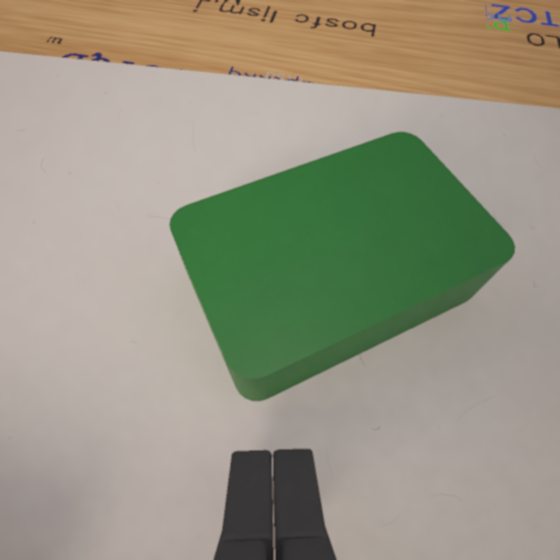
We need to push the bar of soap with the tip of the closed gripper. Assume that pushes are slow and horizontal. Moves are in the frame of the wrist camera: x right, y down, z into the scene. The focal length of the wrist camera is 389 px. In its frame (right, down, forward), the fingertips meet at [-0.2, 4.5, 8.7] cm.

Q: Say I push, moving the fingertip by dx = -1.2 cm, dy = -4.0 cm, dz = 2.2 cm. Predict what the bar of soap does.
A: It slides, and turns clockwise by about 30° (seen from above).
